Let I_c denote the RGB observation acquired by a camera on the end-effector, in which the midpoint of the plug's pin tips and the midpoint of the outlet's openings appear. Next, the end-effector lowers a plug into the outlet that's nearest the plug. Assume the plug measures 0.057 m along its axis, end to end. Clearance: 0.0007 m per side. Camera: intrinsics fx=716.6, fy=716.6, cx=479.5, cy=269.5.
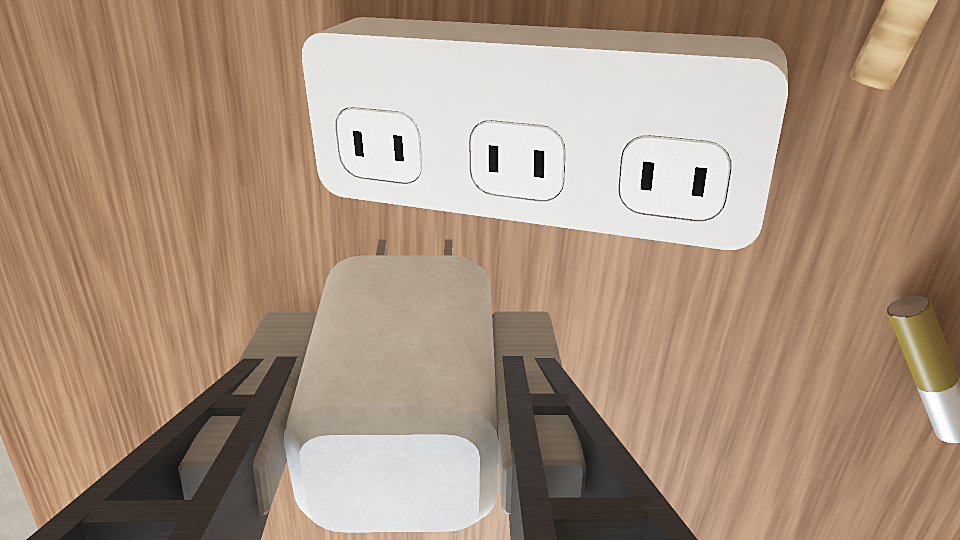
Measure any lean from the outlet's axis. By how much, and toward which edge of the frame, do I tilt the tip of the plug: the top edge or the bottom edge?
4° toward the bottom edge
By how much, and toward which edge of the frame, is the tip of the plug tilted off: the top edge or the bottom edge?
4° toward the top edge
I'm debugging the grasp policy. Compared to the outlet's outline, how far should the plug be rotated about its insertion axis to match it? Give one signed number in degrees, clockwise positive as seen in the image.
-3°
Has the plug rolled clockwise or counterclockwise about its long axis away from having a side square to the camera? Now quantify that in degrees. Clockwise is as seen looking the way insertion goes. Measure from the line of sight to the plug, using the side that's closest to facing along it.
Counterclockwise, 7°
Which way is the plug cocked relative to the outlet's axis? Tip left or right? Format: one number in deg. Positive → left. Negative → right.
21
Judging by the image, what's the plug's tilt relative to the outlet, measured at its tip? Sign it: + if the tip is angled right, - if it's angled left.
-21°
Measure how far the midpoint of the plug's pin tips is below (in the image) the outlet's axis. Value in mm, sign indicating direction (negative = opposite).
-3.5
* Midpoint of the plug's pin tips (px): (416, 252)
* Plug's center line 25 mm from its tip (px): (408, 333)
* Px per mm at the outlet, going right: 3.6
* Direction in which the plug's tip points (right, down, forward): [-0.02, -0.56, 0.83]
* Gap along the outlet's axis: 60.9 mm
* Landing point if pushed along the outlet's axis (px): (510, 148)
